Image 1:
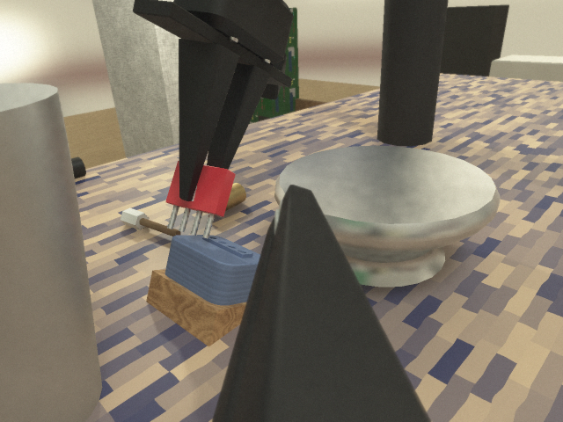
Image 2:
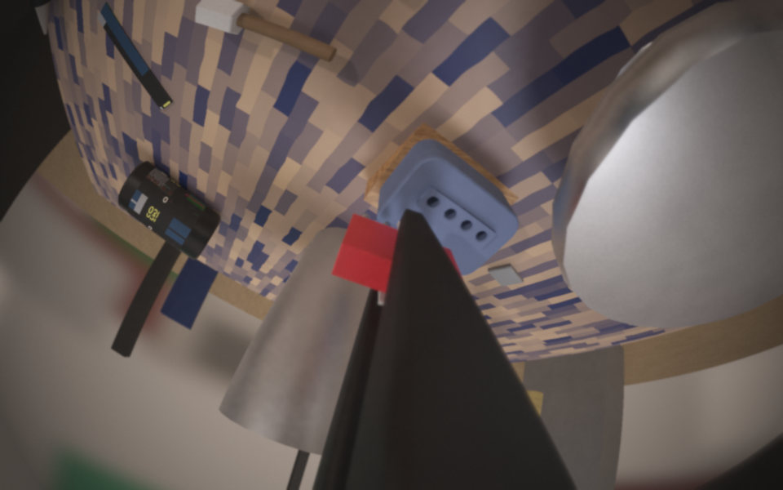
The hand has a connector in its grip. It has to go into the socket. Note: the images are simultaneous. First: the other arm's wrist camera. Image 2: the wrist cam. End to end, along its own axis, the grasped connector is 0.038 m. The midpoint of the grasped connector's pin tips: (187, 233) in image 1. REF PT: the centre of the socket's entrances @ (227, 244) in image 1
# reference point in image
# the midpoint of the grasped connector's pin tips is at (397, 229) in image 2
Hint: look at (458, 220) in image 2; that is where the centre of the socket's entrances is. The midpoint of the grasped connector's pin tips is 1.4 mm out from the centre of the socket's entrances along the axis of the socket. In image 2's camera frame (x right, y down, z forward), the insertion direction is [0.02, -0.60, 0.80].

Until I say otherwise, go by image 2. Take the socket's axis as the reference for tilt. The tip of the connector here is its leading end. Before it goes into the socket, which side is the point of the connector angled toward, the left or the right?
It's angled toward the left.
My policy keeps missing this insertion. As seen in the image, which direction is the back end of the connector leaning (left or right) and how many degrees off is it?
Right, 3.6 degrees
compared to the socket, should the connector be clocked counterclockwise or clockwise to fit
clockwise
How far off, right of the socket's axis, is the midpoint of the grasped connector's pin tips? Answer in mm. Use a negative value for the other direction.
-22
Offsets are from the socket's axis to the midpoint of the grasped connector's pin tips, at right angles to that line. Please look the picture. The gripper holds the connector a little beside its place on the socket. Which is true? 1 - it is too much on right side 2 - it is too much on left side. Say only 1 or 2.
2
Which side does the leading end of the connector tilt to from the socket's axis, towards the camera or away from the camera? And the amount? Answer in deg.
13.8° away
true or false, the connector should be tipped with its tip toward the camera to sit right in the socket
true
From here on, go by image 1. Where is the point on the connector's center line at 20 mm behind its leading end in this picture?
(197, 197)
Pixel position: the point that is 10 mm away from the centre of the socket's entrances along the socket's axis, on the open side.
(231, 226)
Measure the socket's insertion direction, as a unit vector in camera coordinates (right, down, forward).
[-0.23, 0.96, 0.13]
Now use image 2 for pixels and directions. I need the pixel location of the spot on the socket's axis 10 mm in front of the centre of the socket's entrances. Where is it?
(463, 236)
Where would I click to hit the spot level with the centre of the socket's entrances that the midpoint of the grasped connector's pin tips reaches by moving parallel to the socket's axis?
(397, 227)
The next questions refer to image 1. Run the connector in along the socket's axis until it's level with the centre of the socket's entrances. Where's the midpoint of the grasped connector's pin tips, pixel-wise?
(186, 235)
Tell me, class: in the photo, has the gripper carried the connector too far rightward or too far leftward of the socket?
It has carried it too far leftward.
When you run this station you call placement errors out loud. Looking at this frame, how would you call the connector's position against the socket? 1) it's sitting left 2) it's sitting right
1
